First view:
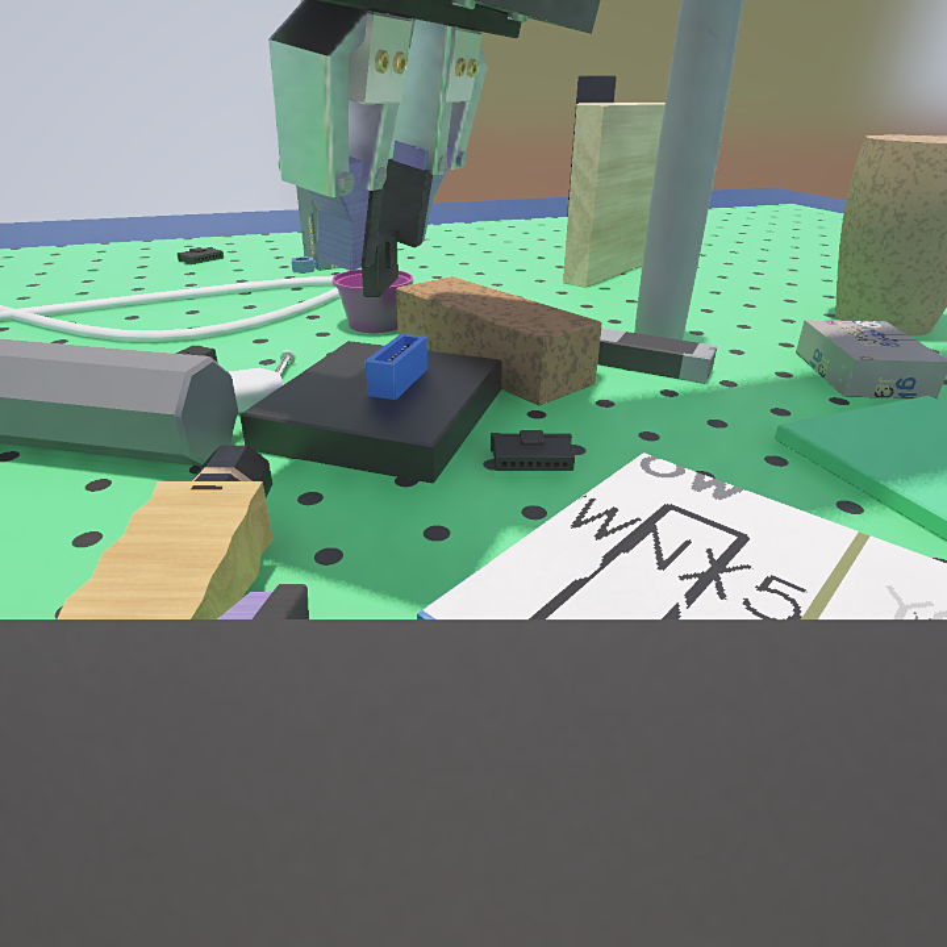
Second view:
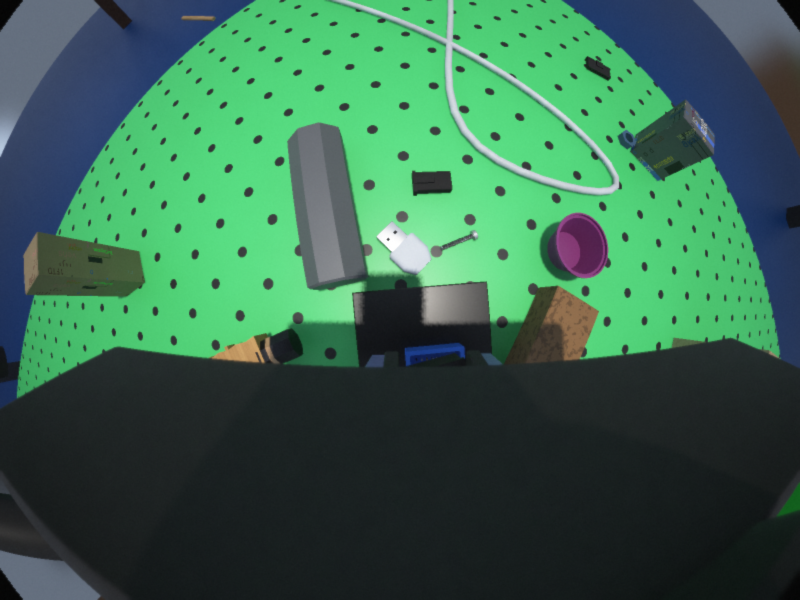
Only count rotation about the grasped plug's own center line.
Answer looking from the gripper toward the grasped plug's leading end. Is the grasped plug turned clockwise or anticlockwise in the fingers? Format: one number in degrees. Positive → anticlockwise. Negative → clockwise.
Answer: 15

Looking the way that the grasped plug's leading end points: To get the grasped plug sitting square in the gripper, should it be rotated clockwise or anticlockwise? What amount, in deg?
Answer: clockwise, 15°

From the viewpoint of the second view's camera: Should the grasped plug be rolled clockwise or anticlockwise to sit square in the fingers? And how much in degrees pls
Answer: clockwise, 15°
